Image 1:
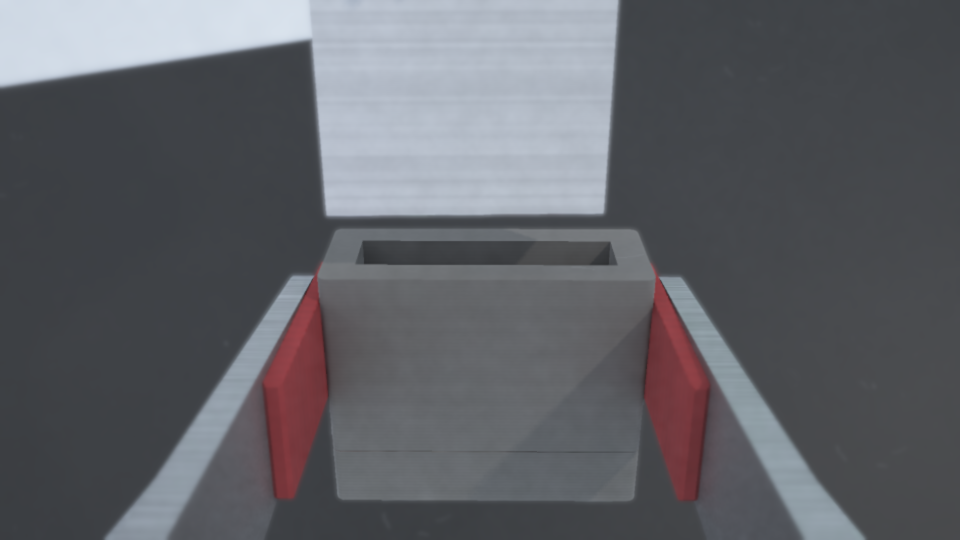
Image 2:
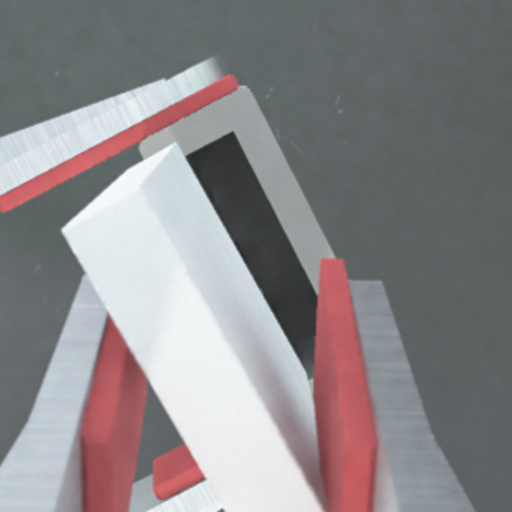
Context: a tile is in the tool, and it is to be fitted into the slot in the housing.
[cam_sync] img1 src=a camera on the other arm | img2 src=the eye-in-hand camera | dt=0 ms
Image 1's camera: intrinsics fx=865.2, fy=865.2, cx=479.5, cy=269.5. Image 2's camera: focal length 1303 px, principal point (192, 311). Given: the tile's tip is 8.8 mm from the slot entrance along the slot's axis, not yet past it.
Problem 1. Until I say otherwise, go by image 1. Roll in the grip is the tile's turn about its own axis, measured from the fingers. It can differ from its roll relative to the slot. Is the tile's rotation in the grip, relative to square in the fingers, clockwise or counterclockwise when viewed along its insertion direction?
Counterclockwise
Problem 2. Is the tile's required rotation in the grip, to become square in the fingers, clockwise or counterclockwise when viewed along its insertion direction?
Clockwise
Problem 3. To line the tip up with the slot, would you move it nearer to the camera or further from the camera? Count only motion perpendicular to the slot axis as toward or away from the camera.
Further
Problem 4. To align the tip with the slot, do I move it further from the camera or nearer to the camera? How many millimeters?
Further, 6 mm
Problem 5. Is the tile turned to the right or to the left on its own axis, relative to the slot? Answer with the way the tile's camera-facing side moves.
Right
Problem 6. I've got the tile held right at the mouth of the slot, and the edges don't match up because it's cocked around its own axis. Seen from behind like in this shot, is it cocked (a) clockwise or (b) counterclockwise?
b
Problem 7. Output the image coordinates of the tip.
(465, 205)
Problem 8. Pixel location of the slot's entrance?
(486, 252)
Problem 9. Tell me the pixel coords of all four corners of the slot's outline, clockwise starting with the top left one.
(362, 240), (610, 241), (617, 265), (354, 264)
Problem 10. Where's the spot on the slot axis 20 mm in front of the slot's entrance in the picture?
(486, 101)
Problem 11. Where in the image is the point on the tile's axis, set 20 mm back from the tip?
(464, 36)
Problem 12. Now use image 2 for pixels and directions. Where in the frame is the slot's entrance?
(266, 259)
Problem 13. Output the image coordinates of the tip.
(218, 272)
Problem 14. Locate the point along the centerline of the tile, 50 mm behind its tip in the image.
(210, 361)
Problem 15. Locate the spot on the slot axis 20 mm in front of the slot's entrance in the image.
(270, 284)
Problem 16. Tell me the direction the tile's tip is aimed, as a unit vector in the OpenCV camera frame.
[0.03, -0.18, 0.98]
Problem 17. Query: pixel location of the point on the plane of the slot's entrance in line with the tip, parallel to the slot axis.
(219, 262)
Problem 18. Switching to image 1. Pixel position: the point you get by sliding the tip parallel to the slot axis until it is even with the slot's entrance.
(465, 271)
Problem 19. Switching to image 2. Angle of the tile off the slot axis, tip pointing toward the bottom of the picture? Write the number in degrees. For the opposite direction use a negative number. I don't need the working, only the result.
0
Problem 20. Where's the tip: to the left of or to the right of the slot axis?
Left
